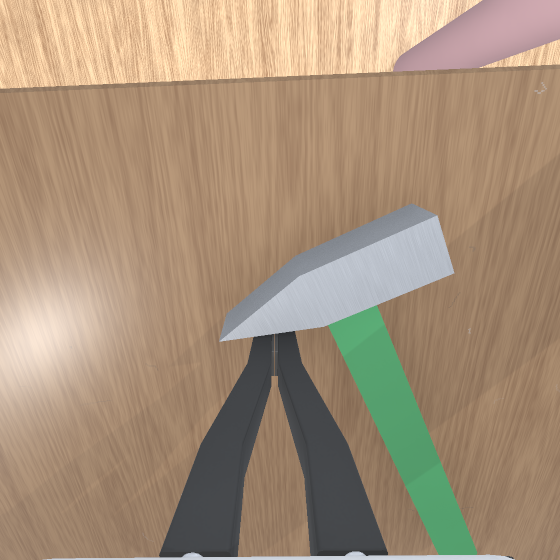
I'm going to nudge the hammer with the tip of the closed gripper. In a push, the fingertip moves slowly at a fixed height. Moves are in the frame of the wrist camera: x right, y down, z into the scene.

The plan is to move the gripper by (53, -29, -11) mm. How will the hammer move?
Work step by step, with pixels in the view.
The push goes from (274, 338) to (381, 283).
In the view, it goes mostly right.
The center of mass is at (352, 300).
The push's line passes through the center of mass.
Pushing right, through the center of mass, slides it with almost no turn.
Answer: It slides along with almost no turn.
